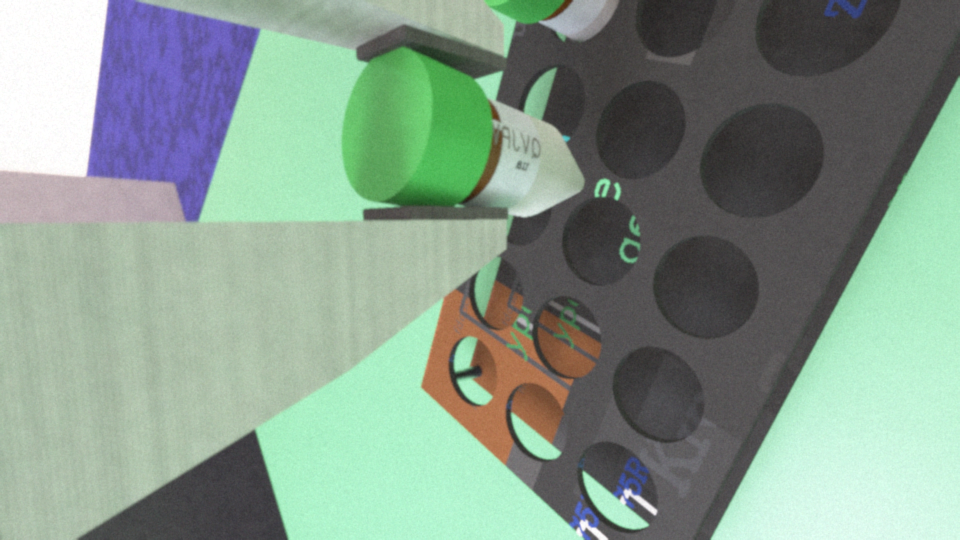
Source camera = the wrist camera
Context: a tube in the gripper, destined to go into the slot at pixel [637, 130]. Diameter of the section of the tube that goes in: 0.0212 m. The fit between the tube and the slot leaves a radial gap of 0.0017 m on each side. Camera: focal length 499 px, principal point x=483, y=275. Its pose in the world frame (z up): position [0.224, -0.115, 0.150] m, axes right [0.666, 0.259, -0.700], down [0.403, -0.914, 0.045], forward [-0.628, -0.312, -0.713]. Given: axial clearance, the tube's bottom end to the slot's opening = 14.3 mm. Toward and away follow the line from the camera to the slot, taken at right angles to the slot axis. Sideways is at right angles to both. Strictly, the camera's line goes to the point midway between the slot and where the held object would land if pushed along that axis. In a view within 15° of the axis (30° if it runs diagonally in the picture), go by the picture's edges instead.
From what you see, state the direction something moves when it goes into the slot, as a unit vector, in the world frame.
[0.00, 0.00, -1.00]

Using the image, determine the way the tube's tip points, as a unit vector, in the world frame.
[0.01, -0.08, -1.00]

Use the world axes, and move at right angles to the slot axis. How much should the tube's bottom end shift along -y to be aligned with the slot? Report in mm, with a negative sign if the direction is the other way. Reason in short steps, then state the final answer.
Move toward the bottom of the picture ≈ -16.0 mm, along [0.05, -1.00, 0.00]
Move to the far side ≈ -4.5 mm, along [-1.00, -0.05, 0.00]
y: -16.0 × -1.0 + -4.5 × -0.05 = 16.2 mm
So: -16.2

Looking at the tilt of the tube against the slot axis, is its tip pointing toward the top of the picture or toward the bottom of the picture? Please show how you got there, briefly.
Tip at x=575, y=183
50 mm back along its center line: x=420, y=136
If it were straight, that would be at x=416, y=159
The difference has a component of 22.3 px toward the top of the picture
At about 5.72 px/mm, that's 22.3 / 5.72 = 3.9 mm
Its tail end leans asin(3.9 / 50) = 4° that way, so its tip points toward the bottom of the picture
So: Down

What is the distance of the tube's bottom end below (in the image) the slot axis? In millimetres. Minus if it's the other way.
16.0

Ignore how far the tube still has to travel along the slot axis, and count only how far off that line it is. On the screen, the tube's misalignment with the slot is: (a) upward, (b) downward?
(b) downward

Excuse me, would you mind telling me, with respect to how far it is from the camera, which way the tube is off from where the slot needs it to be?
Too far from the camera
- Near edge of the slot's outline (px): x=682, y=139
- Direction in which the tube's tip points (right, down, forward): [0.69, 0.03, 0.73]
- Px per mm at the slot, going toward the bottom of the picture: 4.1
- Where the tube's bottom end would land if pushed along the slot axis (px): x=605, y=187
